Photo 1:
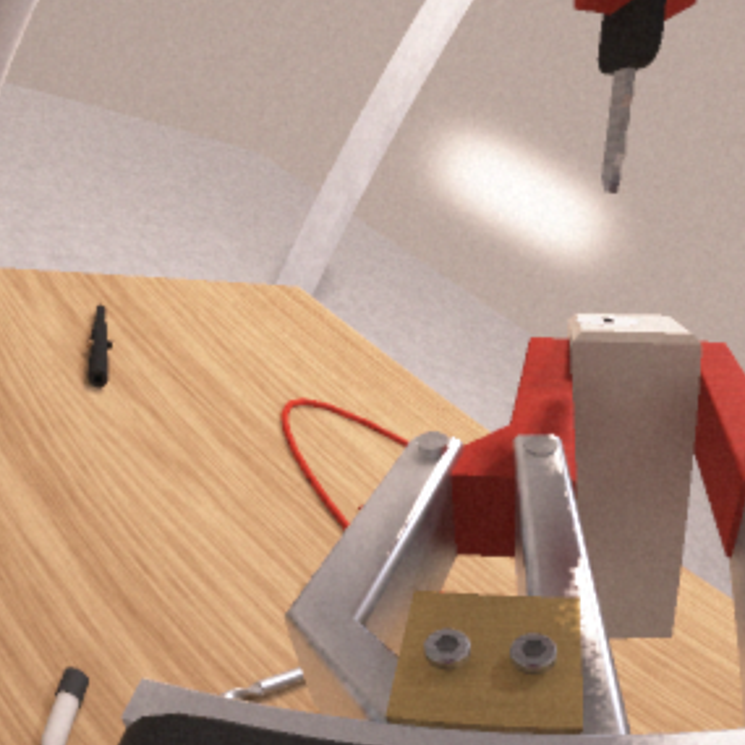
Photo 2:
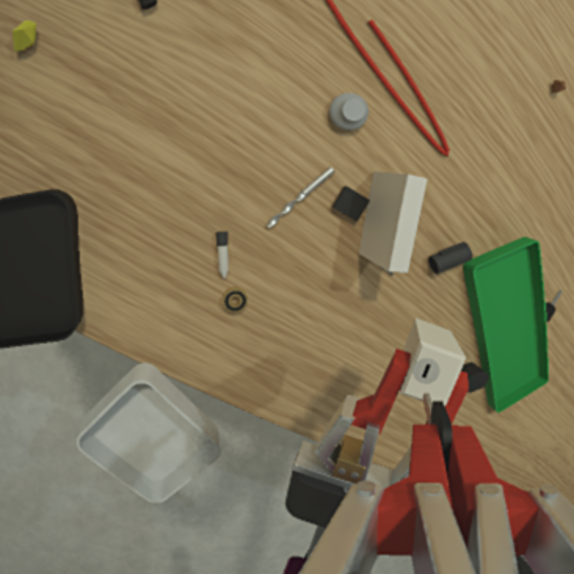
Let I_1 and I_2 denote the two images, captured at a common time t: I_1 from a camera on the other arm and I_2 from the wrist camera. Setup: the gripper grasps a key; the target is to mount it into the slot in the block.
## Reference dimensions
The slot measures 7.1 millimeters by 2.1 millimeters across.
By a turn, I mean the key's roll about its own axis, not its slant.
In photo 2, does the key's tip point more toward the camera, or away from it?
Away
